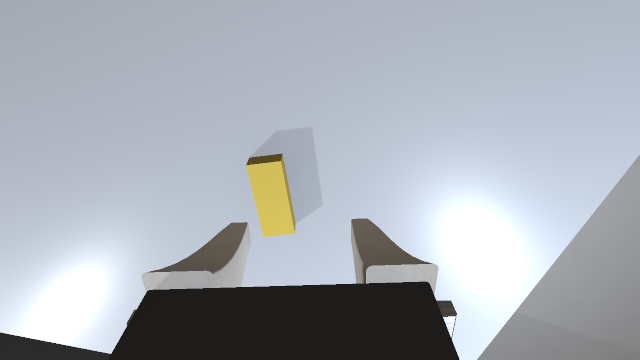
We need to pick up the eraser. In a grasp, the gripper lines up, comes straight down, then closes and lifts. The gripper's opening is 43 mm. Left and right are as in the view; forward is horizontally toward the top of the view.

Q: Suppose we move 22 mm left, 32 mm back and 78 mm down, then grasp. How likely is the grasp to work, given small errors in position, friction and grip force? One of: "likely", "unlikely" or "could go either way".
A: likely

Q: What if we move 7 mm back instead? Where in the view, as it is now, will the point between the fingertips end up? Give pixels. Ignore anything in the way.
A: [300, 244]

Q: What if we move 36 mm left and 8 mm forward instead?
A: [212, 214]

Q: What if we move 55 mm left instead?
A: [170, 231]

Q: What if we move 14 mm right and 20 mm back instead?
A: [332, 268]

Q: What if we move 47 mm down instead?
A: [303, 180]

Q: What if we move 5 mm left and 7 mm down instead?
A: [289, 221]

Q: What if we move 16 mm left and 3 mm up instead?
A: [262, 235]
